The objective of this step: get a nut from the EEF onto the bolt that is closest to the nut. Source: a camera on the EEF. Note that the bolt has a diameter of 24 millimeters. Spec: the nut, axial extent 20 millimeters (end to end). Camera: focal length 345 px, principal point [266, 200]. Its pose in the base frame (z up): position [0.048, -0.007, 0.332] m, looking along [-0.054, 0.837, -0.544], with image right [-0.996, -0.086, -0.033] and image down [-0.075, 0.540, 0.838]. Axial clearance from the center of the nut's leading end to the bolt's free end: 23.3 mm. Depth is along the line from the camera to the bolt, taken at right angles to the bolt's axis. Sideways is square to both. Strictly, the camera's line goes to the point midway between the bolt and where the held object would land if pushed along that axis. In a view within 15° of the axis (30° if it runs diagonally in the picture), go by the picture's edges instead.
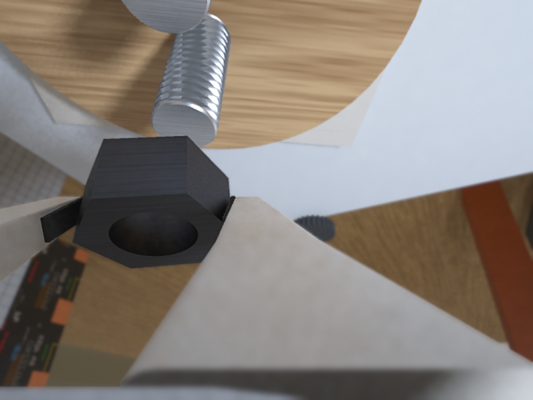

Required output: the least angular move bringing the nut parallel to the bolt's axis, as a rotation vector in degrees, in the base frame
[-4, 9, 0]
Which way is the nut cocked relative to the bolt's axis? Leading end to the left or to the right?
left
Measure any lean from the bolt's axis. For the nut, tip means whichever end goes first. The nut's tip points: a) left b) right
a
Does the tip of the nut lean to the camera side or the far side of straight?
It leans to the far side, by 6°.
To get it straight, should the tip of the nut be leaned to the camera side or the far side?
Lean it 6° to the camera side.
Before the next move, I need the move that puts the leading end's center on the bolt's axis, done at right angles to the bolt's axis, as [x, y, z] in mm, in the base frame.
[-4.3, -0.5, 0.0]
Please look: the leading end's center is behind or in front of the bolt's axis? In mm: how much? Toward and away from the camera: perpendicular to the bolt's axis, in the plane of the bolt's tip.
1.6 mm behind
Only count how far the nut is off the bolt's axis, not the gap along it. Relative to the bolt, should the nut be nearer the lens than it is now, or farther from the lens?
Nearer
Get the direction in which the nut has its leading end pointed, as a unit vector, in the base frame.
[0.15, 0.06, -0.99]
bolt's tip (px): [184, 128]
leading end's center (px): [158, 180]
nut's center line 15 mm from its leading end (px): [156, 220]
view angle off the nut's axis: 51°
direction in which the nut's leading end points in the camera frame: [-0.13, -0.80, 0.58]
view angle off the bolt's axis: 47°
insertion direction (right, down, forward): [0.03, -0.84, 0.54]
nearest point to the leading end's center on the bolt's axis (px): [172, 181]
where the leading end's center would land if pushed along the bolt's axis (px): [172, 128]
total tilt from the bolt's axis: 10°
